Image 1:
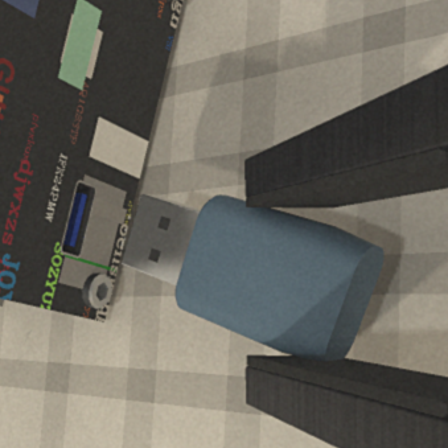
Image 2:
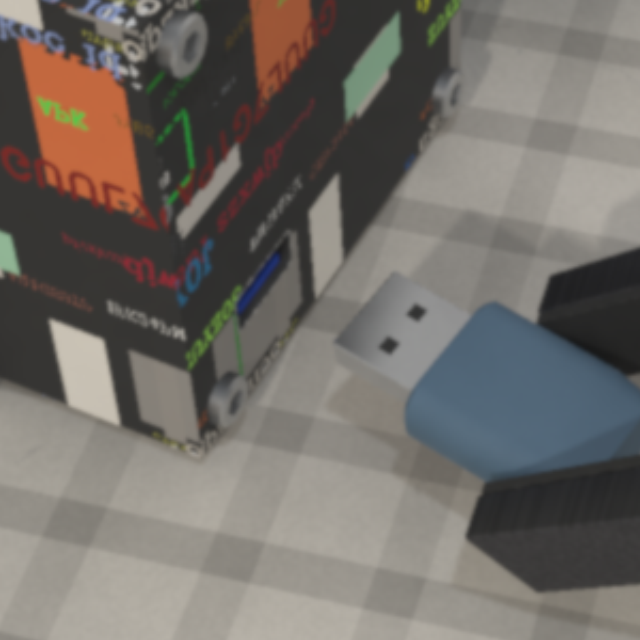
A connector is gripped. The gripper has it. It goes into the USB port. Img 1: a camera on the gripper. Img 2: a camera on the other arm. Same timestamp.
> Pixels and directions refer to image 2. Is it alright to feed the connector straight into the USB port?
Not yet. Tilt the connector's tail end 9° up in the image and 4° farther from the camera, pivoting on its tip. Roll it 10° clockwise, as seen from its tail end. Shift the connector 1 mm farther from the camera. Then slide it straight in.
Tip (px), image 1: [138, 229]
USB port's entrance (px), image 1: [78, 219]
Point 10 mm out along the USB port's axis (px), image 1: [124, 225]
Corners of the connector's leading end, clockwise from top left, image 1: [140, 193], [157, 195], [136, 264], [120, 263]
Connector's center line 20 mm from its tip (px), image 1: [249, 269]
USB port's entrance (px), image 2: [263, 281]
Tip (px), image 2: [365, 316]
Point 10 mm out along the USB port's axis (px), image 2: [339, 309]
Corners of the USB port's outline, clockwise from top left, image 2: [288, 230], [291, 260], [238, 332], [235, 302]
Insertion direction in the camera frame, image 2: [-0.90, -0.35, 0.26]
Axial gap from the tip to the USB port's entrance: 14 mm
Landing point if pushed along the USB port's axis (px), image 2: [261, 277]
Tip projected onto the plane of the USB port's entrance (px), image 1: [74, 220]
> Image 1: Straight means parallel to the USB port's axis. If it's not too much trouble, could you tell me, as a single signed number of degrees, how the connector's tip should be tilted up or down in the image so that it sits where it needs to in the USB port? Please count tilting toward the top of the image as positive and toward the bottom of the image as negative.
-10°
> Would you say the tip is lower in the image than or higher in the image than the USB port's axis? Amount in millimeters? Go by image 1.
0 mm
